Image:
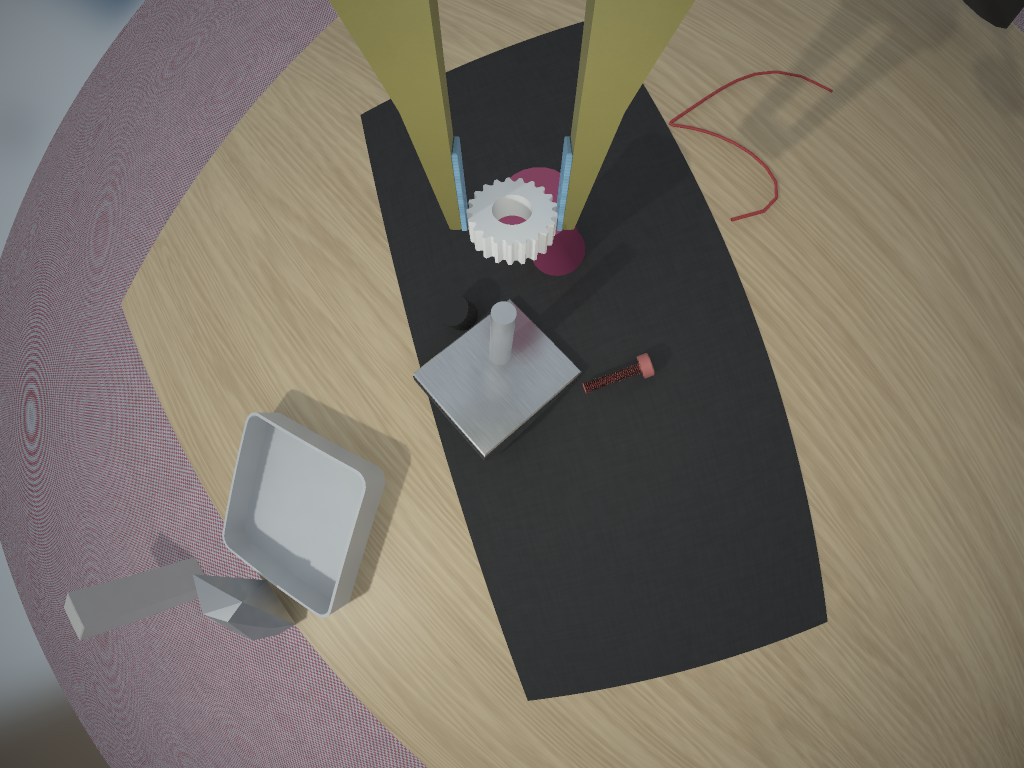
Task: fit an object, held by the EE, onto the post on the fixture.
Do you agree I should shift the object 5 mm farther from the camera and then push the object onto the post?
No. Tilt the object's tail end 3 degrees right, pivoting on its leading end. Then make that move, and guide it straight on.
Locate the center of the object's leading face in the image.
(512, 229)
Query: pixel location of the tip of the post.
(503, 312)
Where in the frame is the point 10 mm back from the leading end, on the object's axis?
(512, 213)
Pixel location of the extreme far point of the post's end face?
(504, 301)
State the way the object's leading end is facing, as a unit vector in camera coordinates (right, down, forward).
[0.00, 0.33, 0.94]
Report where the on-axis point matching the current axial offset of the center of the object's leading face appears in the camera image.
(512, 219)
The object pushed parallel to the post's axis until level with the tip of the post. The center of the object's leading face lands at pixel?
(503, 321)
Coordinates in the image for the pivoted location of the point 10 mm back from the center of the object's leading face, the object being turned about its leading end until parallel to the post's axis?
(513, 213)
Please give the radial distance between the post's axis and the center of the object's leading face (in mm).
5
